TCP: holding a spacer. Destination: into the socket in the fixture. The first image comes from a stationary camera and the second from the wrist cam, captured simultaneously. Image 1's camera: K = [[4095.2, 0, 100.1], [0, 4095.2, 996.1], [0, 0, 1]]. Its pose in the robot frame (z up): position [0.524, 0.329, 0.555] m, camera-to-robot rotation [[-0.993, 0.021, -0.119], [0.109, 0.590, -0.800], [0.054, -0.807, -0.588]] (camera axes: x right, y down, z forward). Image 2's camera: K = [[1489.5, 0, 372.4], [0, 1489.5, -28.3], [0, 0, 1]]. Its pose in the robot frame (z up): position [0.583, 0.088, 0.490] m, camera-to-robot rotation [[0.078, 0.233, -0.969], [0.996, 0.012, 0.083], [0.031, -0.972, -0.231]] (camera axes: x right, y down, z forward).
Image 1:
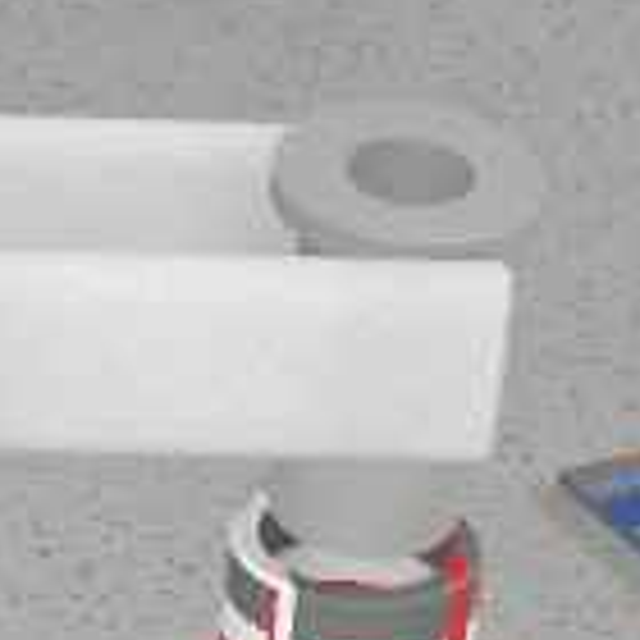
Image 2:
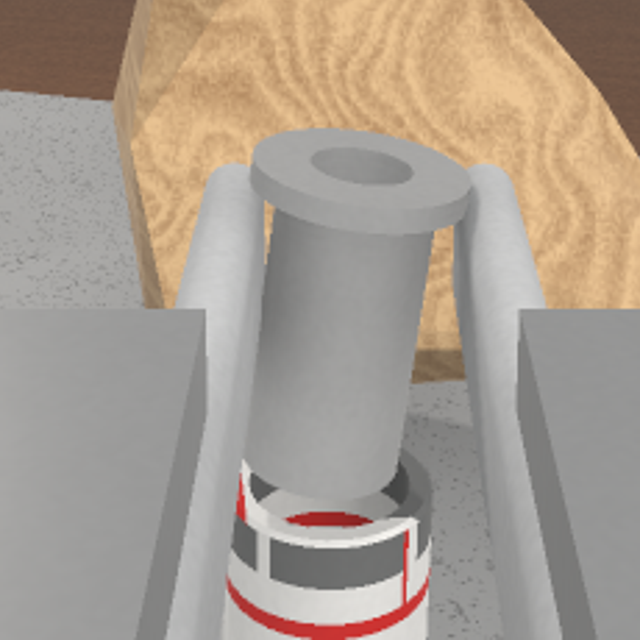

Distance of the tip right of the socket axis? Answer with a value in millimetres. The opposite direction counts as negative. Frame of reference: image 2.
-0.9
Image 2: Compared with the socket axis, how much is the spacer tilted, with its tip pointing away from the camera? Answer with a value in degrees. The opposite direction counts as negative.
-1
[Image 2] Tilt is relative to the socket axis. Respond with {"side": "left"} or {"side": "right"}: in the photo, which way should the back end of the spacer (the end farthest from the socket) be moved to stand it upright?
{"side": "left"}
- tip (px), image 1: (362, 502)
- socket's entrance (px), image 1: (356, 537)
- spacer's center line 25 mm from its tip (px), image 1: (409, 174)
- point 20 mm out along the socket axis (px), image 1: (384, 263)
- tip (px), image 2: (319, 455)
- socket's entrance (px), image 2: (329, 481)
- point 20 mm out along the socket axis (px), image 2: (336, 254)
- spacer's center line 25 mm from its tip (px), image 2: (361, 168)
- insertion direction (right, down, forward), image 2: [-0.03, 0.97, 0.23]
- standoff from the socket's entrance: 2.2 mm
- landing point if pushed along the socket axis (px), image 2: (318, 479)
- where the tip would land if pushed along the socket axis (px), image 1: (359, 531)
